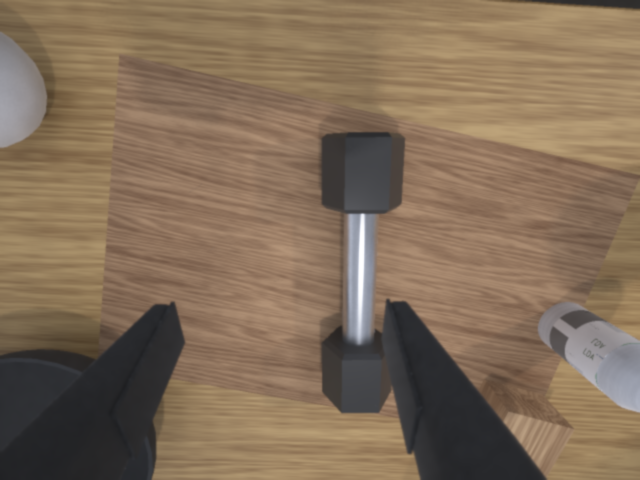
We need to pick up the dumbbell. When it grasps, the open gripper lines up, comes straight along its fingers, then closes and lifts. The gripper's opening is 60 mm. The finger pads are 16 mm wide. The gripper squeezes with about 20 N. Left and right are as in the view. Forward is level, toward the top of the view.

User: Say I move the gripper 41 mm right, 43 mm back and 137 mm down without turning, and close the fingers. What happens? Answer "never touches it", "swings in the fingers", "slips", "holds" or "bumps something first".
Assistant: slips

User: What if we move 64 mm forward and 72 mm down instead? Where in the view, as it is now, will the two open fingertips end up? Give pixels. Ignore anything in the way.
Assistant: (225, 115) and (359, 114)

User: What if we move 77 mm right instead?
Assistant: (439, 320) and (638, 317)

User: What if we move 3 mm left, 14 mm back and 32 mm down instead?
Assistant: (206, 316) and (359, 314)

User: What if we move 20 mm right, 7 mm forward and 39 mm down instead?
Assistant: (265, 258) and (416, 256)

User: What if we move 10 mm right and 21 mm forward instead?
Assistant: (211, 255) and (423, 253)

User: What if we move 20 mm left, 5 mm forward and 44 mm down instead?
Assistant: (169, 260) and (316, 258)

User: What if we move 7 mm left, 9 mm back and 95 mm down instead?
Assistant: (231, 255) and (339, 254)

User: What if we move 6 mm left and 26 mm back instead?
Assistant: (167, 397) and (359, 393)
